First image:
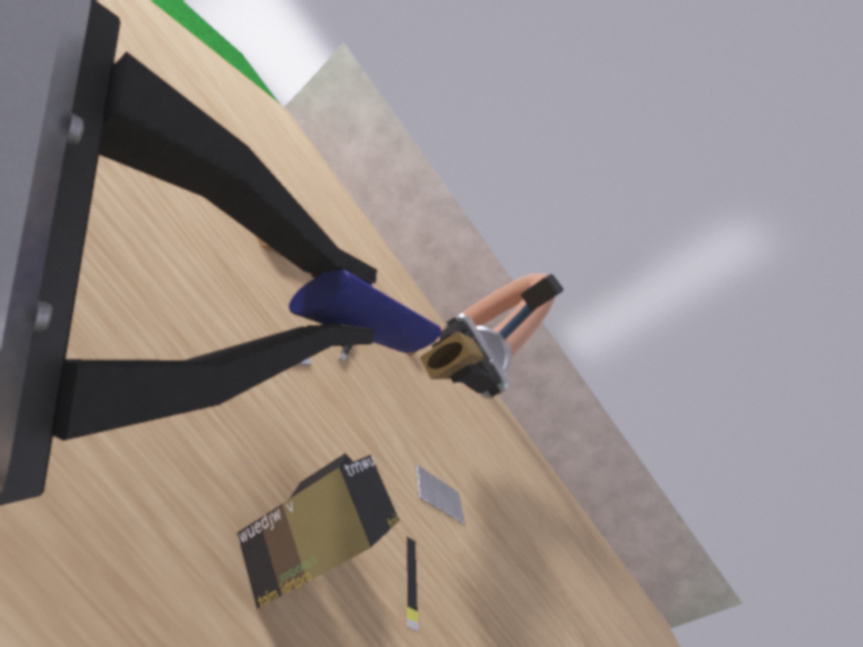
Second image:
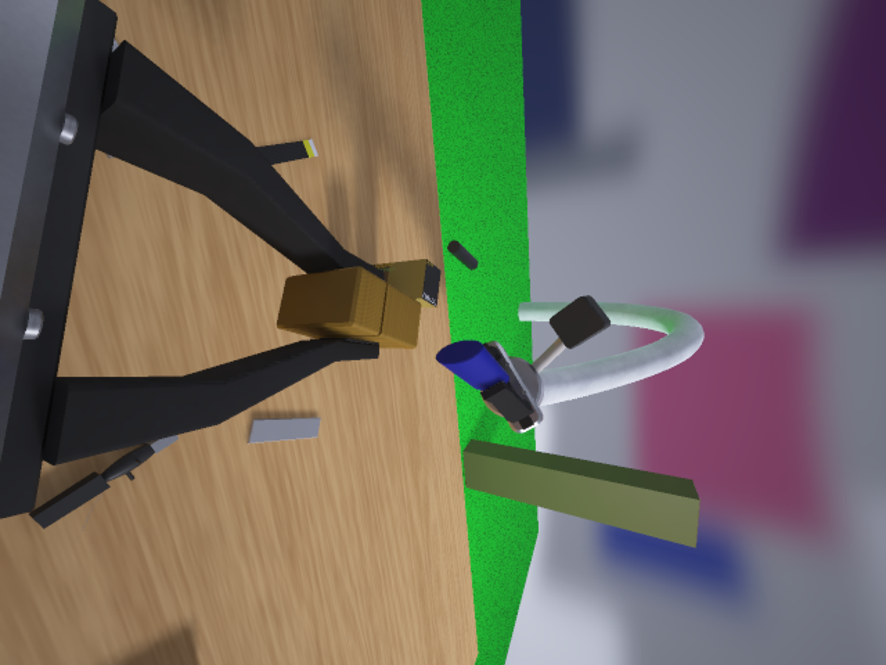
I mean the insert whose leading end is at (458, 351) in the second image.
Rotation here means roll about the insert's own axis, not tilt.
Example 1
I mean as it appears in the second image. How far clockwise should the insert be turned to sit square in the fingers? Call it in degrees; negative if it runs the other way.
-18
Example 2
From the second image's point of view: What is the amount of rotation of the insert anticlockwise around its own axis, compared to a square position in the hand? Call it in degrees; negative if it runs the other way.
-18
